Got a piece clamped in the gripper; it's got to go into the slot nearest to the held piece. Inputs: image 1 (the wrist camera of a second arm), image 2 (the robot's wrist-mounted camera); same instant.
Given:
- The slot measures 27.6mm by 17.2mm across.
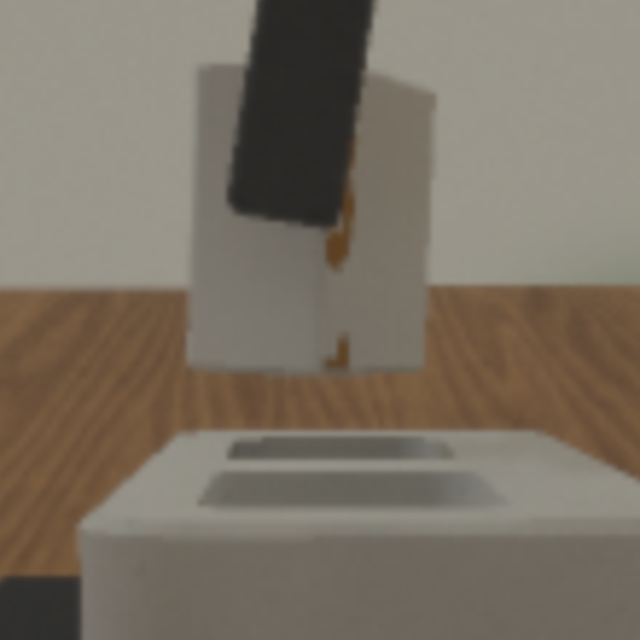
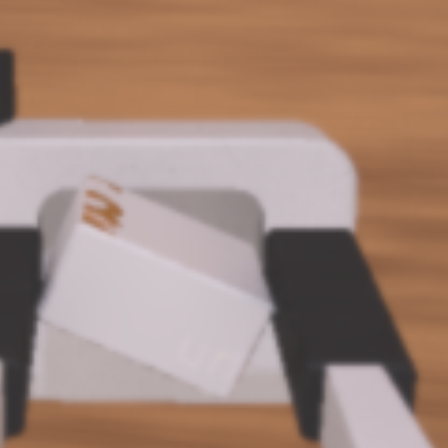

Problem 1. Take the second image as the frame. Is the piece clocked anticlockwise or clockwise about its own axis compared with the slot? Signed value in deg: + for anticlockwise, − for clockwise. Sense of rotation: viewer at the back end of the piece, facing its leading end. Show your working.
Across its leading end, its midline runs from (71, 216) to (231, 286)
Matched to the slot, that would run from (63, 250) to (240, 252)
So it's rolled about 24° clockwise
Answer: -24
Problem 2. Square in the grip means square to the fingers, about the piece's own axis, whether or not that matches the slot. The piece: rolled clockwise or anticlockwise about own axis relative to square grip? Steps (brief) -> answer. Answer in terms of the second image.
Across its leading end, its midline runs from (71, 216) to (231, 286)
Square in the fingers, that would run from (63, 250) to (240, 252)
So it's rolled about 24° clockwise
Answer: clockwise
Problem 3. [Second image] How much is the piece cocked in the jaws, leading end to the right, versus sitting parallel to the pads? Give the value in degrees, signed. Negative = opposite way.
1
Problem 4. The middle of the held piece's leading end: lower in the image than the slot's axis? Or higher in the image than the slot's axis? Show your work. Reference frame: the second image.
Leading end at (151, 251), slot at (150, 257)
Gap along the axis ≈ 6.1 mm
Pushed straight in, it lands at (150, 239)
Its miss has a component of 17.9 px toward the top of the picture
Scale that way ≈ 7.94 px/mm
Offset = 17.9 / 7.94 = 2.3 mm
Answer: higher
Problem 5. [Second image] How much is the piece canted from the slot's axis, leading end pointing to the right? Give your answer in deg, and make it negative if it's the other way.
0
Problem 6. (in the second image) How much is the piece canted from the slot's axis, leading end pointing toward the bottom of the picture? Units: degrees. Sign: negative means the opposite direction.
-2
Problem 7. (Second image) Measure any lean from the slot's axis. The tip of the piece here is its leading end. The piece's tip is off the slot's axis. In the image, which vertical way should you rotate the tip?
Down
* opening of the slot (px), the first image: (339, 447)
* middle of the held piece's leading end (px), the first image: (310, 370)
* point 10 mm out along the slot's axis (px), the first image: (339, 320)
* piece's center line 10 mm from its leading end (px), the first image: (315, 242)
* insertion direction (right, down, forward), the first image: [0.00, 1.00, 0.10]
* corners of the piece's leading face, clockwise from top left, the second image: (88, 177), (250, 248), (212, 324), (53, 255)
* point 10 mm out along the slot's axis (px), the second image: (152, 279)
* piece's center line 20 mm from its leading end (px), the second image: (154, 305)
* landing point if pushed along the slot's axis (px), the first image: (310, 448)
